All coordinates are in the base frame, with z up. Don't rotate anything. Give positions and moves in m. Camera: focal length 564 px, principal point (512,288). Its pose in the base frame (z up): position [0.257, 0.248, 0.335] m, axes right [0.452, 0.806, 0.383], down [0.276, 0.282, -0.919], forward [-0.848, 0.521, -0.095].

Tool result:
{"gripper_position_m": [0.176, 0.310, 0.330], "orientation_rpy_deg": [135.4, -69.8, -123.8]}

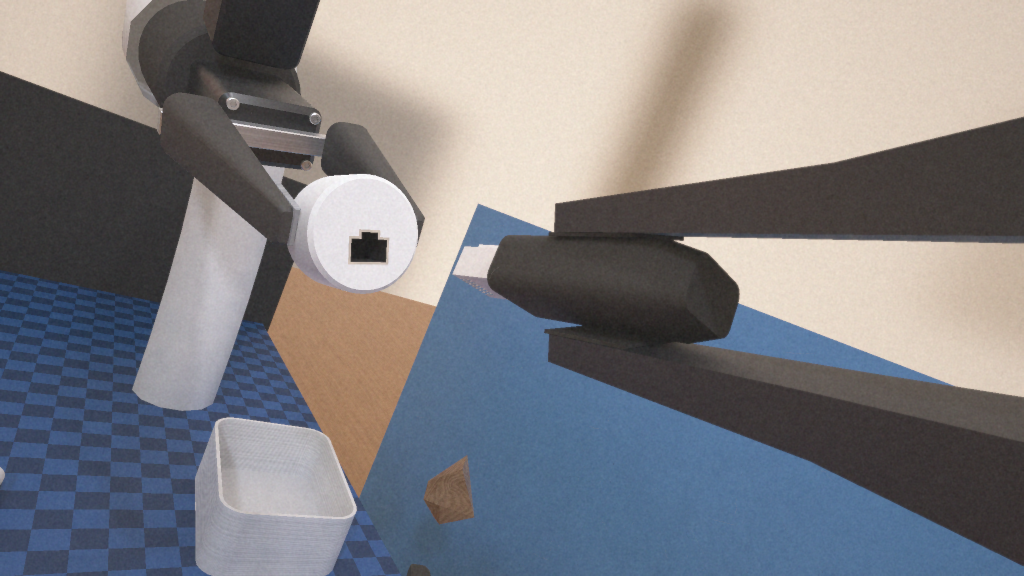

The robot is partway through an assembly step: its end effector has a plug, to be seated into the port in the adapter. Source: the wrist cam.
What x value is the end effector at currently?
0.176

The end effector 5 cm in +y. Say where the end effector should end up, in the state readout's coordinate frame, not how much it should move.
[0.176, 0.360, 0.330]

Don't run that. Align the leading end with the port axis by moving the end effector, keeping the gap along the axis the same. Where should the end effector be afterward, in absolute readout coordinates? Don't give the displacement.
[0.174, 0.318, 0.332]
